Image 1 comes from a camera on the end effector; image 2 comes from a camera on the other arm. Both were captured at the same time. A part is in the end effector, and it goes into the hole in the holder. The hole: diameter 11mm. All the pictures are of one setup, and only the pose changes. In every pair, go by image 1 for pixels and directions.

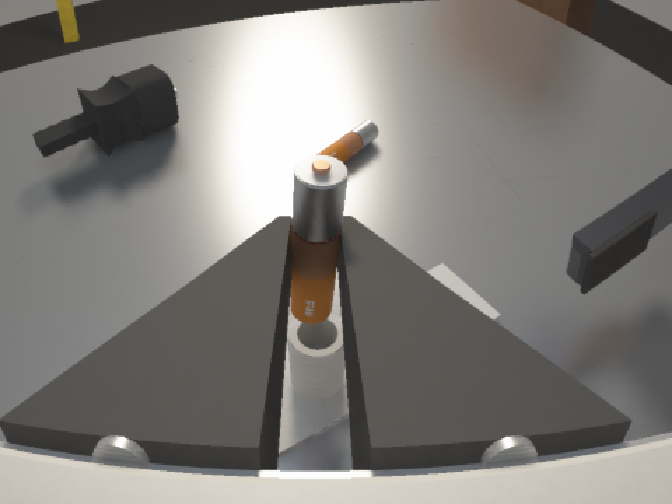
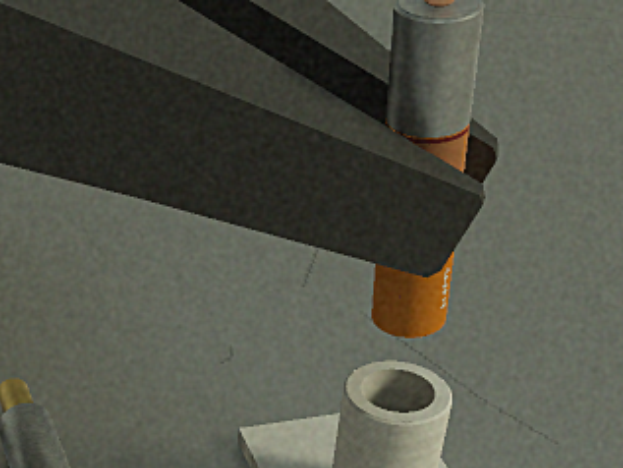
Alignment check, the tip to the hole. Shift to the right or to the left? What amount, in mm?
right, 2 mm
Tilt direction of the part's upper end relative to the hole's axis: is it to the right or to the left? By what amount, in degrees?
right, 3°
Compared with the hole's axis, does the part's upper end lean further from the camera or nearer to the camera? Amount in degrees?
nearer, 4°
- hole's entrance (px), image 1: (317, 333)
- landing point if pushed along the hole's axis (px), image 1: (311, 334)

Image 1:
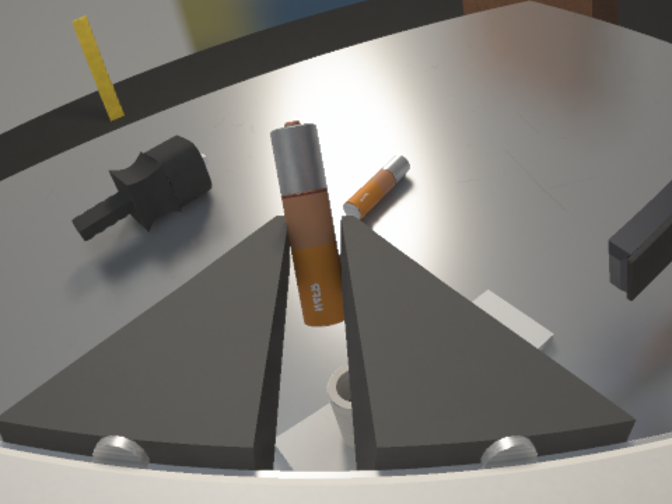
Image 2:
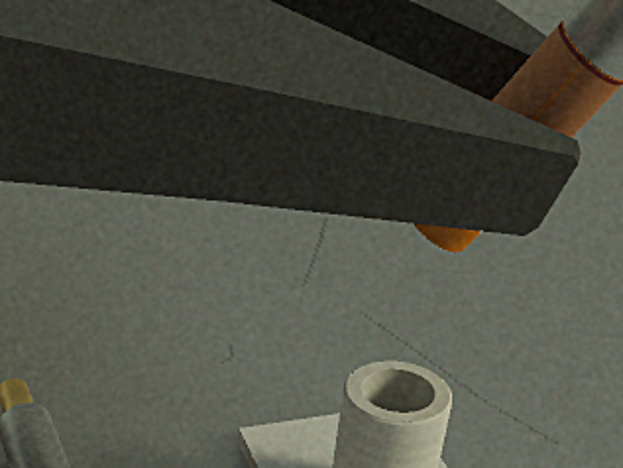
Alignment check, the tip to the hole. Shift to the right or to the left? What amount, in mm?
right, 3 mm
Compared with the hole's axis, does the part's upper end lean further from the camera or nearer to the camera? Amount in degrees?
further, 30°
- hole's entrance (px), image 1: (356, 384)
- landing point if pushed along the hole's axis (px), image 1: (345, 383)

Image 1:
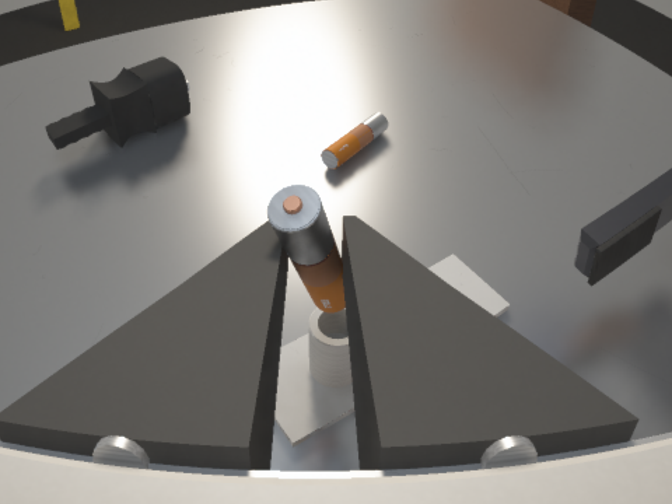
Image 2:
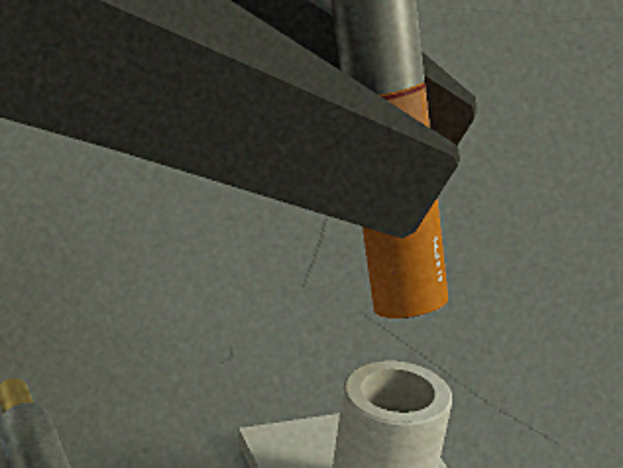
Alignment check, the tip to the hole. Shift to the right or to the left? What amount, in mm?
right, 2 mm
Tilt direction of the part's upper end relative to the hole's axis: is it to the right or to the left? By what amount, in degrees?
left, 10°
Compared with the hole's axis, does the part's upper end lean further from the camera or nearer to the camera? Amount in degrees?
nearer, 18°
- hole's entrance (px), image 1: (337, 323)
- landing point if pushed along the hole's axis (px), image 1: (331, 324)
